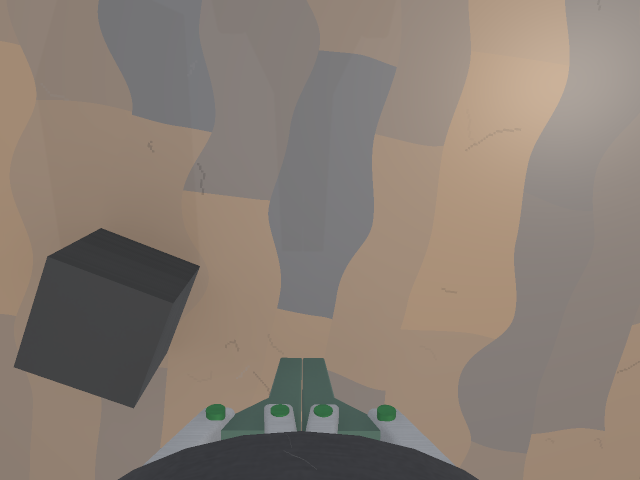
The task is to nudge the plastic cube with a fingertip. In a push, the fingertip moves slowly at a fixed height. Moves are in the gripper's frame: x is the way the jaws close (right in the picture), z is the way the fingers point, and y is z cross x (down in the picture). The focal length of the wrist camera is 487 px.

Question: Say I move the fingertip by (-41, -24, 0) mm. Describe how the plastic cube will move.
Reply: It slides, and turns counterclockwise by about 25° (seen from above).

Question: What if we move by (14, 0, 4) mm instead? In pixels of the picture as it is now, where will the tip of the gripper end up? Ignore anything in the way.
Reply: (345, 378)
